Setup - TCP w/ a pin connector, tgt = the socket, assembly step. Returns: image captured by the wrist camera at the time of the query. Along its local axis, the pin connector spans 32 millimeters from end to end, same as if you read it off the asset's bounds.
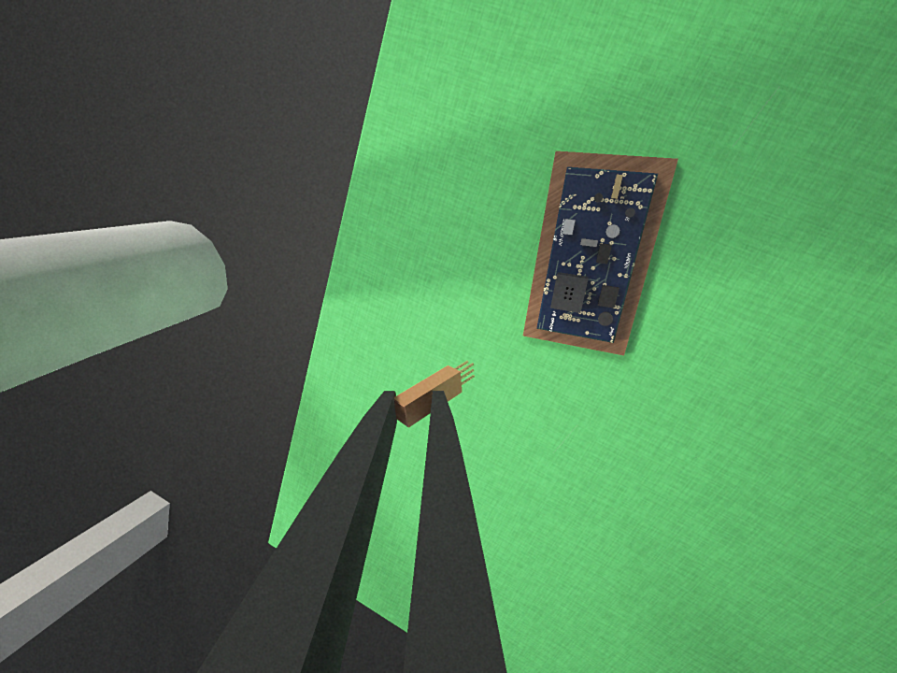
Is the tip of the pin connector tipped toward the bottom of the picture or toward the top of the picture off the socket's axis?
up
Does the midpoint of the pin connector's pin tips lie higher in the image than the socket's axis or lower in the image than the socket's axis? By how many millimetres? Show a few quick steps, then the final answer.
Tip at (470, 368), socket at (568, 293)
Gap along the axis ≈ 85.5 mm
Pushed straight in, it lands at (512, 315)
Its miss has a component of 25.7 px toward the bottom of the picture
Scale that way ≈ 1.84 px/mm
Offset = 25.7 / 1.84 = 14.0 mm
Final answer: 14.0 mm lower
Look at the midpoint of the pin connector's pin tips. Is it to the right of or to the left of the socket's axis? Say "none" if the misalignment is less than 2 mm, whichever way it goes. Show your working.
Tip at (470, 368), socket at (568, 293)
Gap along the axis ≈ 85.5 mm
Pushed straight in, it lands at (512, 315)
Its miss has a component of 54.5 px to the left
Scale that way ≈ 1.9 px/mm
Offset = 54.5 / 1.9 = 28.7 mm
Final answer: left
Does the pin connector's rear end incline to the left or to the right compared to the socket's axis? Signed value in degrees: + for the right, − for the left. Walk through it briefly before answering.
Tip at (470, 368)
30 mm back along its center line: (405, 410)
If it were straight, that would be at (442, 404)
The difference has a component of 43.7 px to the left
At about 3.13 px/mm, that's 43.7 / 3.13 = 14.0 mm
Its rear end leans asin(14.0 / 30) = 28° that way, so its tip points to the right
Final answer: -28
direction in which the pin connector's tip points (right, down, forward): [0.72, -0.40, 0.57]
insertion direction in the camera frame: [0.32, -0.29, 0.90]
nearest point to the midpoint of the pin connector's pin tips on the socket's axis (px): (557, 338)
